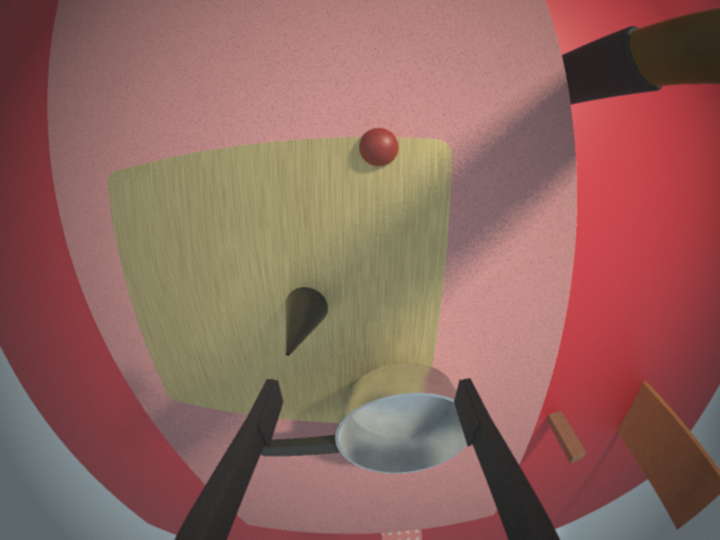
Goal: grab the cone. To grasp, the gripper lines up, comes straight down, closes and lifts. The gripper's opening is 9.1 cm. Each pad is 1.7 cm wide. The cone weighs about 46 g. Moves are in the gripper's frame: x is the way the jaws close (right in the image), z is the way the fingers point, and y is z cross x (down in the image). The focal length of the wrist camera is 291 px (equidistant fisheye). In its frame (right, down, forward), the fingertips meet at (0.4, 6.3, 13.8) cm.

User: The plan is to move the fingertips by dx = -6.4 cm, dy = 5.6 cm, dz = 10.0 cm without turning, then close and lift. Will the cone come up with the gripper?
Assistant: No
